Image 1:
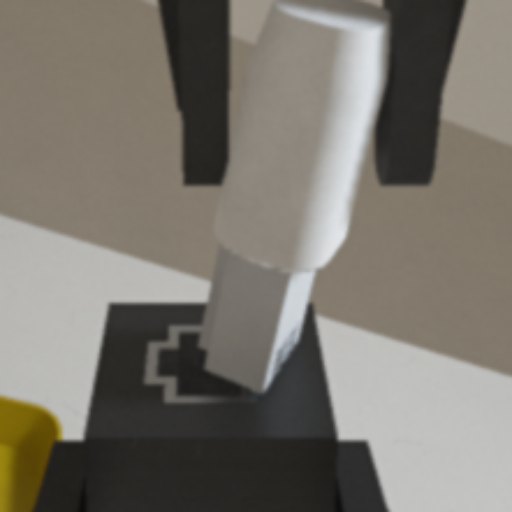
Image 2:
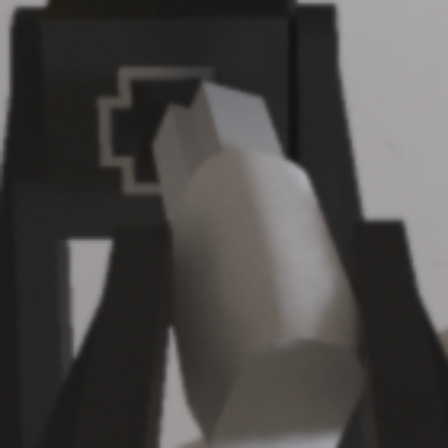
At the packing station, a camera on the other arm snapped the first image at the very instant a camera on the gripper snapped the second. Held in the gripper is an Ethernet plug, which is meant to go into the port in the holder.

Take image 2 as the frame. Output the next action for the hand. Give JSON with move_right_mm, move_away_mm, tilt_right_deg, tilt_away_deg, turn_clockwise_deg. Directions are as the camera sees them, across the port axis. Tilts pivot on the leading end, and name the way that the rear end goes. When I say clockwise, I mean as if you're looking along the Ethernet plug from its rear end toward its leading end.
{"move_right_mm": -4.5, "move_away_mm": 0.3, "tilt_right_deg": -10, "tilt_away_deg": 0, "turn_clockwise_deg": -23}
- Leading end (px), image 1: (252, 355)
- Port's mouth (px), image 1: (210, 362)
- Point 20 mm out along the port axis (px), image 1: (210, 194)
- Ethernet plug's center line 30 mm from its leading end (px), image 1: (312, 99)
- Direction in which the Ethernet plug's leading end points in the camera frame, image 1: [-0.18, 0.91, 0.38]
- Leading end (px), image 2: (211, 136)
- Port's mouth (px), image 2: (167, 131)
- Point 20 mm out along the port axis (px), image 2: (153, 246)
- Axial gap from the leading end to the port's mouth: 1 mm
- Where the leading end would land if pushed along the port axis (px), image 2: (211, 132)
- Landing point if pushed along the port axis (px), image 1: (252, 363)

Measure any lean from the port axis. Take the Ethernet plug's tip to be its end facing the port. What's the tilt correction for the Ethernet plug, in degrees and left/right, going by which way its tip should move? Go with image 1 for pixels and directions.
10° right
